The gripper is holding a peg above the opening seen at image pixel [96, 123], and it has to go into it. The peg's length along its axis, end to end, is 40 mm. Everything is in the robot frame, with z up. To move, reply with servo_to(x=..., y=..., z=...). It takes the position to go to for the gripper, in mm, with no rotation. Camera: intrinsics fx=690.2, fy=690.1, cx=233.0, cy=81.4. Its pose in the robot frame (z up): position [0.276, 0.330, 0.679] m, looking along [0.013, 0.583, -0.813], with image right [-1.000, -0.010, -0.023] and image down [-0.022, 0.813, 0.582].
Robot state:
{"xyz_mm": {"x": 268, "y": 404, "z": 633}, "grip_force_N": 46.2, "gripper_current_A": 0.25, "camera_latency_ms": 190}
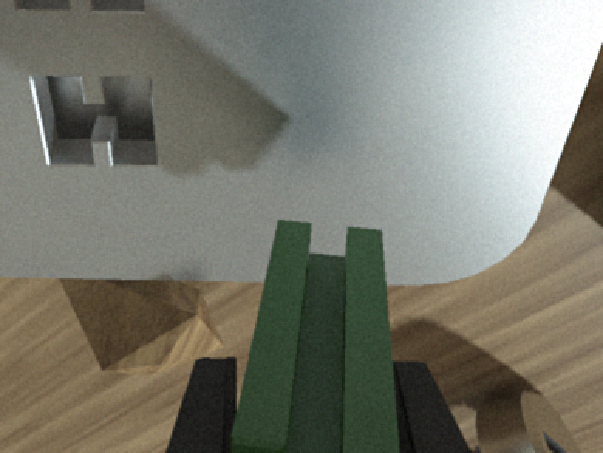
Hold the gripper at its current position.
servo_to(x=268, y=404, z=633)
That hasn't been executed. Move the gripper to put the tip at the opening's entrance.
servo_to(x=301, y=389, z=621)
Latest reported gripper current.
0.25 A
